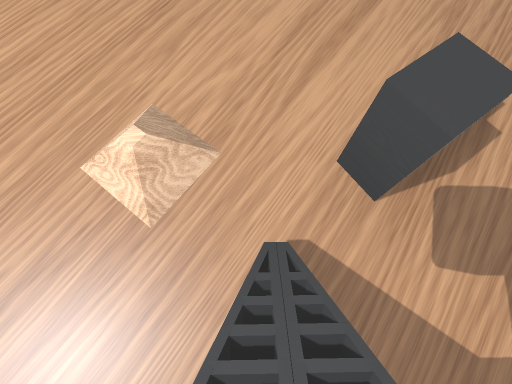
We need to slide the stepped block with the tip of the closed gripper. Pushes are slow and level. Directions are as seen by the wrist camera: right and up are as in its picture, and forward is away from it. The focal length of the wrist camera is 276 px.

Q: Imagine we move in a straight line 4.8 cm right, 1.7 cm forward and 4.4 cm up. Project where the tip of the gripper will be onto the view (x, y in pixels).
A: (367, 159)

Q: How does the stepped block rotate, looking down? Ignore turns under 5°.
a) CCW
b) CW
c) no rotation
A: c
